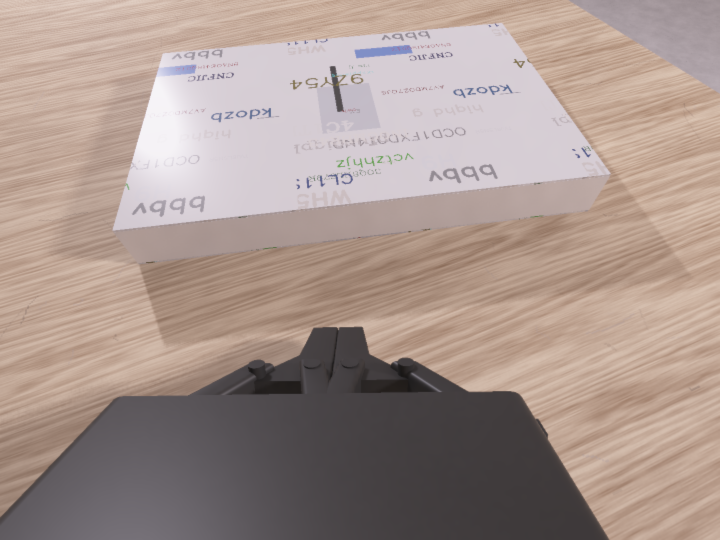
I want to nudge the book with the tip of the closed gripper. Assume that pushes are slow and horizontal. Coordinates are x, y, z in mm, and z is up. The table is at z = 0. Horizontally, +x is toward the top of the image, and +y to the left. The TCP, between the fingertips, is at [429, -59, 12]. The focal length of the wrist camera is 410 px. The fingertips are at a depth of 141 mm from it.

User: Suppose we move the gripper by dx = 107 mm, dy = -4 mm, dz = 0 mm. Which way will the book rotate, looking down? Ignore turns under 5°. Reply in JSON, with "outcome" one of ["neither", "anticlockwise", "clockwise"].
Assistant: {"outcome": "neither"}

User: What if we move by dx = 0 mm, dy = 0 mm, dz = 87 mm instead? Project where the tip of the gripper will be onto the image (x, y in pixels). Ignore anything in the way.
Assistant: [304, 111]

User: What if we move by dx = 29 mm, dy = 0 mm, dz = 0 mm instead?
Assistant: [340, 271]

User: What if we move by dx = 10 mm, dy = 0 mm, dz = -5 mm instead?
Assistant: [340, 321]

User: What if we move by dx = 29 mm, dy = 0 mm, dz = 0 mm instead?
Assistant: [340, 271]

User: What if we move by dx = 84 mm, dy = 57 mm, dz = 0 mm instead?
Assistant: [220, 174]
